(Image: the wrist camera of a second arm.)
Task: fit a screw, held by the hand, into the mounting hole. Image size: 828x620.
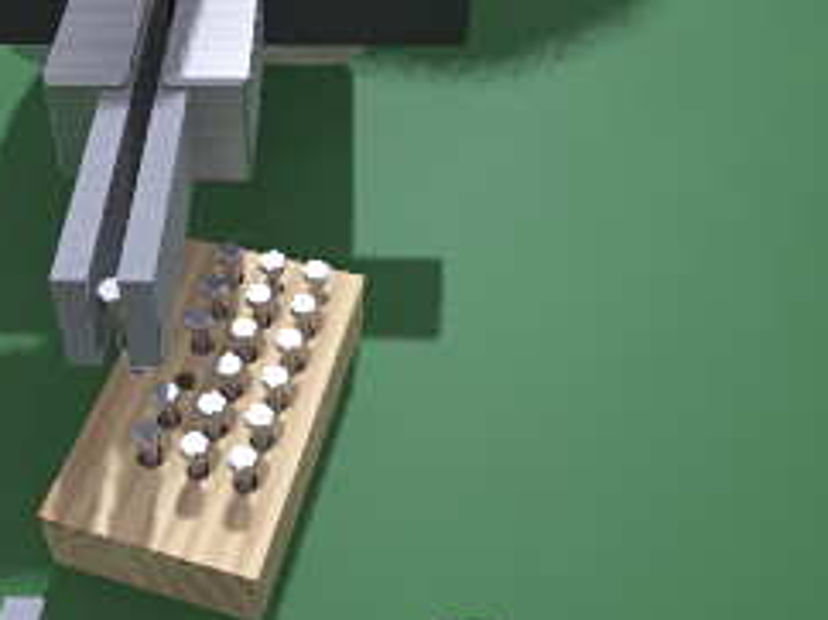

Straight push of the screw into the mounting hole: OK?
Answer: Not yet. Swing the screw's tail end 3 degrees right, pivoting on its lower end. Shift the screw 8.7 mm right and 11.9 mm away from the camera. Then push it straight in.
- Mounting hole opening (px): (186, 379)
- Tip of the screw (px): (136, 370)
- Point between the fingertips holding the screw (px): (109, 325)
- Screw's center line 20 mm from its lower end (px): (114, 298)
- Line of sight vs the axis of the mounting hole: 37 degrees
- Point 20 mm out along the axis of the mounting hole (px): (176, 314)
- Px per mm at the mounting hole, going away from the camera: 4.1
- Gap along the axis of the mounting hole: 20.8 mm
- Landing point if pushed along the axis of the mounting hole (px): (149, 437)
